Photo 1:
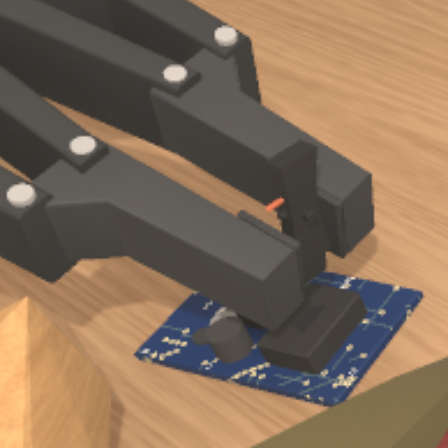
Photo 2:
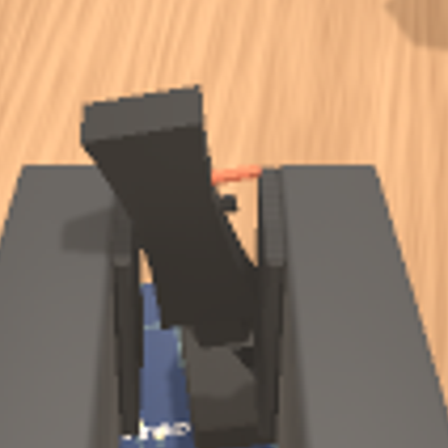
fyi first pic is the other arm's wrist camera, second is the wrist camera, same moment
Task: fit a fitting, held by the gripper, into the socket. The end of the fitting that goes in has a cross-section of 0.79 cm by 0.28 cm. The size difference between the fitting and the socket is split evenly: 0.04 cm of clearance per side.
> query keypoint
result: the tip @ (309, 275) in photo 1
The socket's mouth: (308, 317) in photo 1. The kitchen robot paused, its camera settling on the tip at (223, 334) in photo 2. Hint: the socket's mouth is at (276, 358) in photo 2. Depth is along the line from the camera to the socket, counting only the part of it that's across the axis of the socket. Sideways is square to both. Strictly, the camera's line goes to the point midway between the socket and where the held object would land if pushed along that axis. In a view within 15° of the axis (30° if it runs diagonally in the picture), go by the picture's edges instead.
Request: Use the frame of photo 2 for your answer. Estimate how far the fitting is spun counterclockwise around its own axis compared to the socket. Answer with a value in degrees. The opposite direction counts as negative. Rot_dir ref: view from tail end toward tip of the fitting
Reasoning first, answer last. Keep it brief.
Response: Across its tip, its midline runs from (188, 339) to (260, 329)
Matched to the socket, that would run from (188, 342) to (259, 326)
So it's rolled about 6° clockwise
Final answer: -6
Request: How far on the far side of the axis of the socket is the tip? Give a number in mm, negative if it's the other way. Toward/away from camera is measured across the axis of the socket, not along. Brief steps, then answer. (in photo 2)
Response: Photo 2: tip at (223, 334), socket at (276, 358)
Photo 1: tip at (309, 275), socket at (308, 317)
Let g be the gap along the axis, d the offset away from photo 2's camera, and s the offset to the right in photo 2
s ≈ -5.4 mm
In photo 2 it looks 2.4 mm out along the axis: 0.44 g + 0.9 d + 0.04 s = 2.4
In photo 1 it looks 8.2 mm out along the axis: 0.76 g - 0.56 d - 0.32 s = 8.2
Solving: g = 7.8 mm, d = -0.9 mm
Final answer: -0.9
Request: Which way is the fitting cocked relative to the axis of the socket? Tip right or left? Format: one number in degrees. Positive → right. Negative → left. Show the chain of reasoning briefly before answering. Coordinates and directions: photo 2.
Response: Tip at (223, 334)
30 mm back along its center line: (148, 133)
If it were straight, that would be at (212, 164)
The difference has a component of 65.5 px left
At about 12.14 px/mm, that's 65.5 / 12.14 = 5.4 mm
Its tail end leans asin(5.4 / 30) = 10° that way, so its tip points right
Final answer: 10
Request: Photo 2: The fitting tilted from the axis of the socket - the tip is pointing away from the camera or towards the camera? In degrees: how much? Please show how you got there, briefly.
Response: Tip at (223, 334)
30 mm back along its center line: (148, 133)
If it were straight, that would be at (212, 164)
The difference has a component of 37.9 px away from the camera
At about 9.87 px/mm, that's 37.9 / 9.87 = 3.8 mm
Its tail end leans asin(3.8 / 30) = 7° that way, so its tip points towards the camera
Final answer: Towards, 7°
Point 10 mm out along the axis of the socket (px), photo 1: (292, 286)
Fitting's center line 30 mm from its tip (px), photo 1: (292, 163)
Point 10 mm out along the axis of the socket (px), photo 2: (277, 314)
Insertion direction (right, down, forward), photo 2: [0.05, 0.60, 0.80]
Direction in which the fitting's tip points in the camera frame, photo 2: [0.23, 0.68, 0.70]
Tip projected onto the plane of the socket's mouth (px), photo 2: (226, 368)
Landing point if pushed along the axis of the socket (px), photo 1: (321, 299)
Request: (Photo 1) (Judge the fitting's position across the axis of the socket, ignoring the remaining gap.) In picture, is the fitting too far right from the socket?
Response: Yes
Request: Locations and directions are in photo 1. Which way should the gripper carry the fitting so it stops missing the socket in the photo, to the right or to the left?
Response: It should carry it to the left.
